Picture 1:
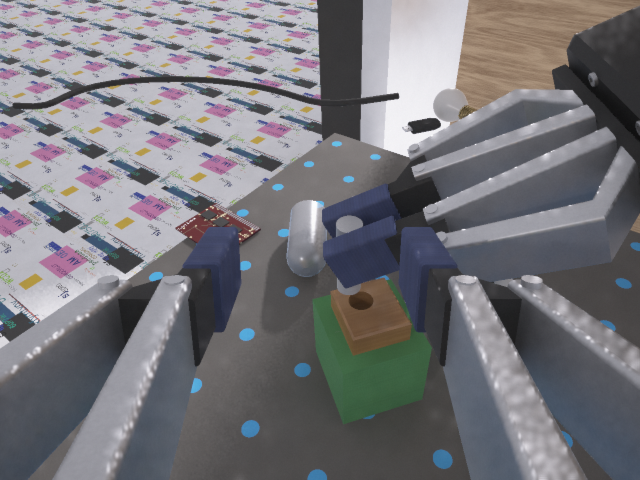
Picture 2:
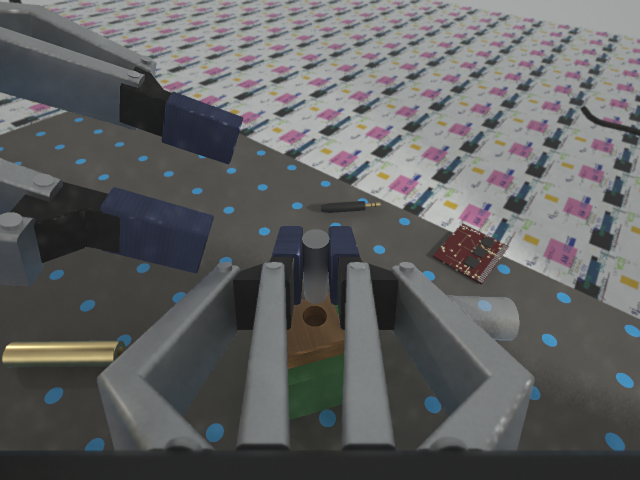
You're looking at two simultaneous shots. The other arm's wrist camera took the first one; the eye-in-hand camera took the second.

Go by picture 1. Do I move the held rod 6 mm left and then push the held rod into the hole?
Not yet. That move goes the wrong way. Move the held rod 6 mm right. Then push it straight in.
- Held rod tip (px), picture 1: (348, 286)
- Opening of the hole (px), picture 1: (360, 300)
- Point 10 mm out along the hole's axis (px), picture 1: (361, 285)
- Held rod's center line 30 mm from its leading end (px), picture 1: (349, 236)
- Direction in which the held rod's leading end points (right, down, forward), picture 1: [0.03, 0.74, 0.68]
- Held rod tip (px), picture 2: (315, 294)
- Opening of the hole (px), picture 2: (314, 315)
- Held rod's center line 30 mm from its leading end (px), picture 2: (315, 250)
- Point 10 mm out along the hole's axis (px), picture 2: (315, 303)
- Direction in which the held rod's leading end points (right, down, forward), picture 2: [0.00, 0.71, 0.71]
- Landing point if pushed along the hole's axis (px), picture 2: (315, 306)
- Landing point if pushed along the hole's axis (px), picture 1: (348, 300)
